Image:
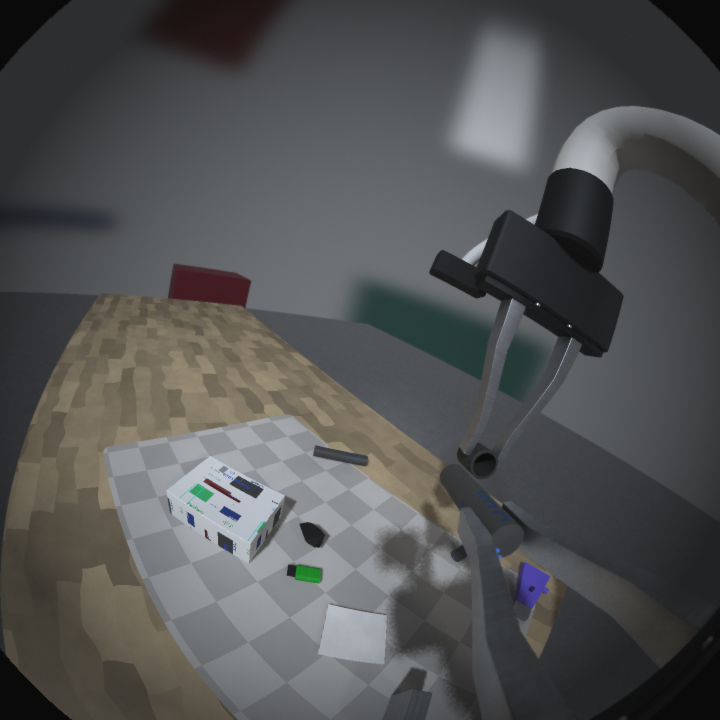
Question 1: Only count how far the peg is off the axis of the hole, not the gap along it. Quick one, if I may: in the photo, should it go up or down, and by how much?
Up, 5.8 mm
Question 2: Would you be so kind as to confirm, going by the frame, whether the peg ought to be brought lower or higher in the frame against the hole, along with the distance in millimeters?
Higher, 5.8 mm
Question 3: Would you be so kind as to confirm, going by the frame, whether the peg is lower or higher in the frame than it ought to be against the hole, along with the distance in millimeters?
Lower, 5.8 mm
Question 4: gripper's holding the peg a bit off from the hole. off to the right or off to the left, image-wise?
to the left
